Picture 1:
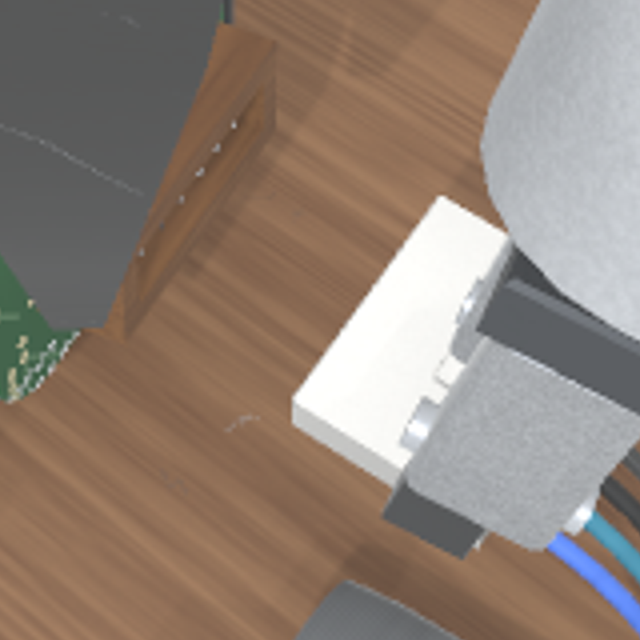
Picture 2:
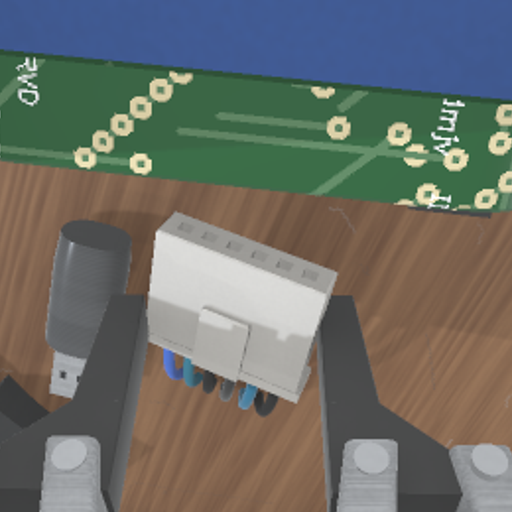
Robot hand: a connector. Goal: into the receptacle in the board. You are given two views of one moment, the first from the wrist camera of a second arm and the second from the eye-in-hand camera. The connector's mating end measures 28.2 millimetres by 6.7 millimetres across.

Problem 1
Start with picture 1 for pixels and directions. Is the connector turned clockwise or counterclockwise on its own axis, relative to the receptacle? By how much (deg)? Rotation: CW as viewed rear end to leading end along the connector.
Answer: counterclockwise, 15 degrees

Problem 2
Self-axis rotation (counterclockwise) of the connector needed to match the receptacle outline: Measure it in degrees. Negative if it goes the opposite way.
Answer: -15

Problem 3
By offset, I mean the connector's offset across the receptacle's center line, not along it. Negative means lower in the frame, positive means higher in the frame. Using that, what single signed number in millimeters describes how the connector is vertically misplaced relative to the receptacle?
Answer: -6 mm

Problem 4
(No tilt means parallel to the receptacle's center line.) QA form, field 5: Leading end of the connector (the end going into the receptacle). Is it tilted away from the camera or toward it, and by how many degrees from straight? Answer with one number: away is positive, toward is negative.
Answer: -2°

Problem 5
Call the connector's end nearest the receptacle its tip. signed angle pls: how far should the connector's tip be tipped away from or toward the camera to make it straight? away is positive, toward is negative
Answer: +2°

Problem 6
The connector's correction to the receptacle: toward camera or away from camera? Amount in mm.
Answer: Toward camera, 4 mm.

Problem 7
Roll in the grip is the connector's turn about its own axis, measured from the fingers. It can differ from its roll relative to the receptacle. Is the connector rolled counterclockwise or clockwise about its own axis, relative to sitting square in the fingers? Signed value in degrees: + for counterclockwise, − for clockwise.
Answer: 20

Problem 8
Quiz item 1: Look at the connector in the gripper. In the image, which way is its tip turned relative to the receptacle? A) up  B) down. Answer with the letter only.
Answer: A
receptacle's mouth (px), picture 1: (203,190)
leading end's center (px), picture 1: (365,307)
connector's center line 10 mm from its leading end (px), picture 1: (445,357)
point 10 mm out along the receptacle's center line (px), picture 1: (288,221)
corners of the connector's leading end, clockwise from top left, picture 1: (439,194), (434,222), (290,422), (290,399)
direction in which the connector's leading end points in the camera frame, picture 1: [-0.83, -0.52, 0.20]
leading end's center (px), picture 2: (247,250)
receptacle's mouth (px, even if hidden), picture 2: (266,142)
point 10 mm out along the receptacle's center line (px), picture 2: (260,210)
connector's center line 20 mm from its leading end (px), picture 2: (227,342)
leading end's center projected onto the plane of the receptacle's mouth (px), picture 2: (257,125)
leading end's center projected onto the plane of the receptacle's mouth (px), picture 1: (196,243)

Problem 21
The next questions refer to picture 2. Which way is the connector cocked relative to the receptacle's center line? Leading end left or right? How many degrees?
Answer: right, 6 degrees

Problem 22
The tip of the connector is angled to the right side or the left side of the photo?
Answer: It is angled to the right side.
